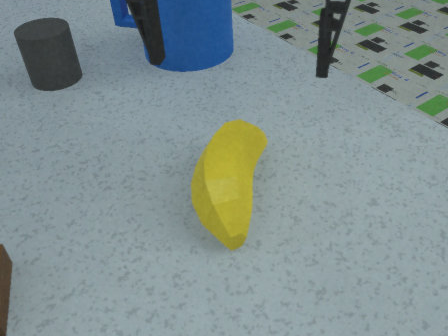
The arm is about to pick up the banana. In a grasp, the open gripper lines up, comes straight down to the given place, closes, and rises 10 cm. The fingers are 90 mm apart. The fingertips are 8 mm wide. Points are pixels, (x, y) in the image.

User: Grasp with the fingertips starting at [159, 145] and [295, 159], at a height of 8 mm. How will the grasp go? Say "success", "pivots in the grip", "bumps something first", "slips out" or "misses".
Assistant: success
